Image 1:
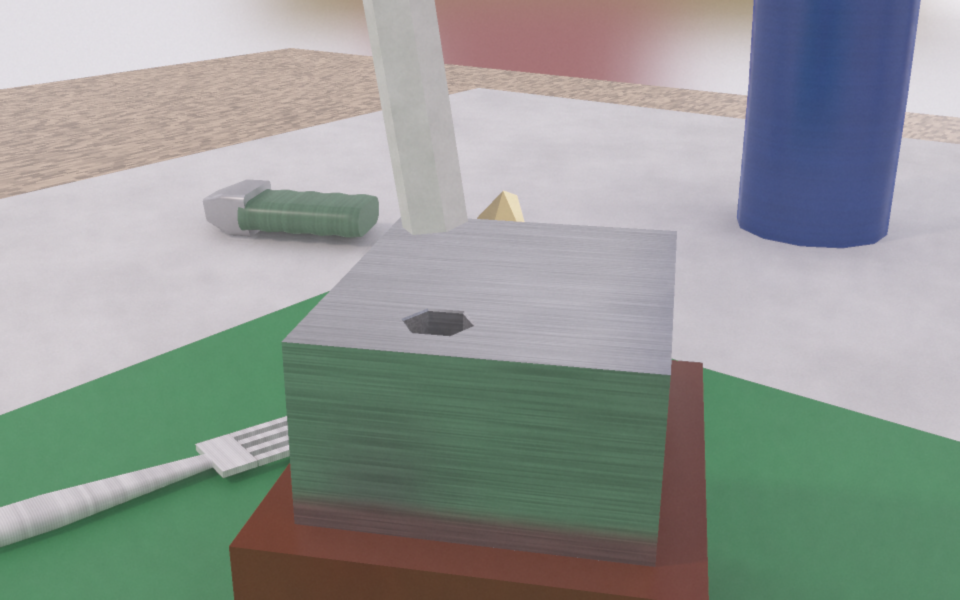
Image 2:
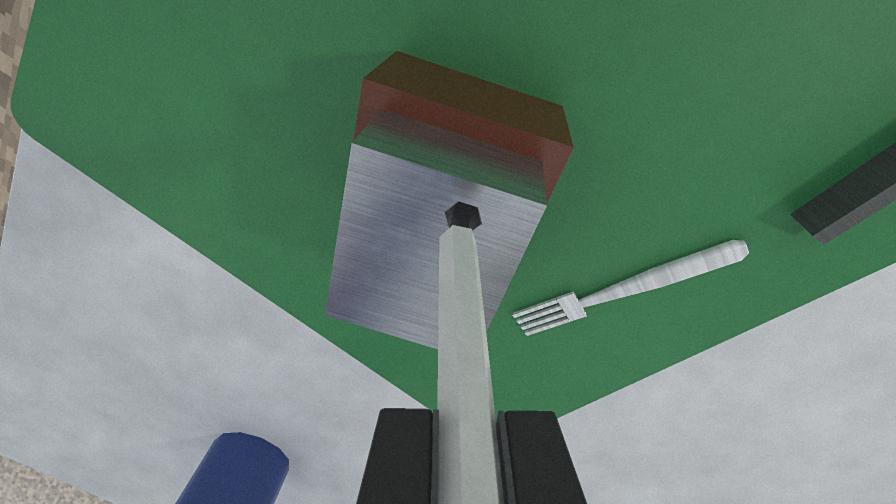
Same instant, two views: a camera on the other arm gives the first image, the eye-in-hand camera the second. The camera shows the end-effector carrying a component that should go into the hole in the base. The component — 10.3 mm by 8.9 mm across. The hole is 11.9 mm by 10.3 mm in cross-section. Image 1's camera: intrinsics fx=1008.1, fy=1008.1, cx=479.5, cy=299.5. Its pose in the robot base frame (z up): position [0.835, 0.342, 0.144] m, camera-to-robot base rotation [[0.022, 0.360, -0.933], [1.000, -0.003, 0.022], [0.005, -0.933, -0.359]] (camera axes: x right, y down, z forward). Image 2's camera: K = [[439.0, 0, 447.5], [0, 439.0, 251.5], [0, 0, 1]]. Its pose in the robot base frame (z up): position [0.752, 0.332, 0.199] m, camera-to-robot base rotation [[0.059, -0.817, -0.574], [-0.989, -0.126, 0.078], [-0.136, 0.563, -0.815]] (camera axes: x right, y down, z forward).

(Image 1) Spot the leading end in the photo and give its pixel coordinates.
x=435, y=224

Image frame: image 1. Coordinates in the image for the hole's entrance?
x=438, y=321

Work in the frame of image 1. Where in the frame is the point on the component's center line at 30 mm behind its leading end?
x=402, y=24

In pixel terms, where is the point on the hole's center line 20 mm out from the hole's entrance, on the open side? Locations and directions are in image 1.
x=437, y=202

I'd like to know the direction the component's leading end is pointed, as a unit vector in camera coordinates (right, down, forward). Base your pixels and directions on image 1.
[0.14, 0.92, 0.35]

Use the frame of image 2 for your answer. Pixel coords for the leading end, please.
x=458, y=240

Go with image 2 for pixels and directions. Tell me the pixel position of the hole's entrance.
x=462, y=218

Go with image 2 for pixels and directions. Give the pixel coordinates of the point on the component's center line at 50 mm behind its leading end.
x=465, y=397

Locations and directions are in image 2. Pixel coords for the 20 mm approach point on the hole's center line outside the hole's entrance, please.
x=455, y=256

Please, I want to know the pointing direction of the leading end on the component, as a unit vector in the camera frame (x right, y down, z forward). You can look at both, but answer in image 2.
[-0.01, -0.58, 0.81]

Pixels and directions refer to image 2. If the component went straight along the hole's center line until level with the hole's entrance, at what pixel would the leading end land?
x=464, y=209

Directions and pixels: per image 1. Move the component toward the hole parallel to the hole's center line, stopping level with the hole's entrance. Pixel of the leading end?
x=436, y=330

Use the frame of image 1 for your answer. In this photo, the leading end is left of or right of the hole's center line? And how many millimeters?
left, 0.4 mm

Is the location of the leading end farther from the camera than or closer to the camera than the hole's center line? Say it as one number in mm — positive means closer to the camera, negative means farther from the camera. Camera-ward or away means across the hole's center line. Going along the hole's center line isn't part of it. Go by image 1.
3.5
